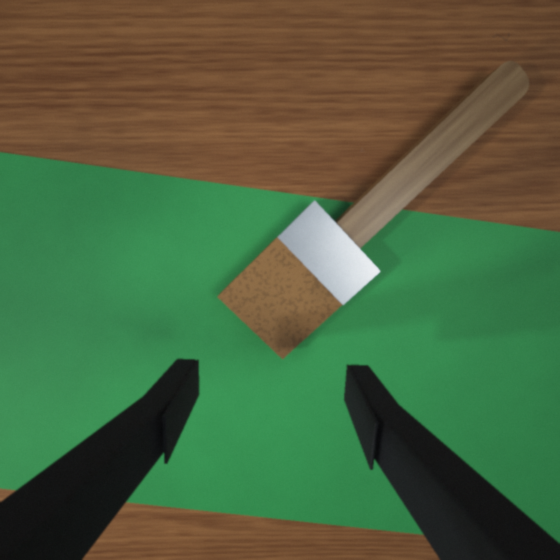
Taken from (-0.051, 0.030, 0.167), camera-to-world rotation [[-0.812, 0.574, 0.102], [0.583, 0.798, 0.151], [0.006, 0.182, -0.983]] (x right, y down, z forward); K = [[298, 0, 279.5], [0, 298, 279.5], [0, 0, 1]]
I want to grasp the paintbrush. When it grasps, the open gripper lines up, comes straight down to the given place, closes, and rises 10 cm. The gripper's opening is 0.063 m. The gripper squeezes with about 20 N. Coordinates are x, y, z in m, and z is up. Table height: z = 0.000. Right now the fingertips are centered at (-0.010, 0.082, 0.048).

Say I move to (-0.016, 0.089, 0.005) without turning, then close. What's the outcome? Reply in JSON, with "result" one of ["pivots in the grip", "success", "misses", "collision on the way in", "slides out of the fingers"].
{"result": "slides out of the fingers"}

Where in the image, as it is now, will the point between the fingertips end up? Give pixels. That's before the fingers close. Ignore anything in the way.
(290, 345)

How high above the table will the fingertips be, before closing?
0.005 m

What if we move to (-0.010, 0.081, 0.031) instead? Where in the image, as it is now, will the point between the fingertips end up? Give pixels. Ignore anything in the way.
(272, 360)

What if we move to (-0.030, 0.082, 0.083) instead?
(321, 404)

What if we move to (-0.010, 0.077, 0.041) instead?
(267, 364)

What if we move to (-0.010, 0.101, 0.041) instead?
(296, 402)

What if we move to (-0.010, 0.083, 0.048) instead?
(273, 381)

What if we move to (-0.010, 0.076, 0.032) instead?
(266, 354)

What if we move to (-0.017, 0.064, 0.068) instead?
(256, 361)
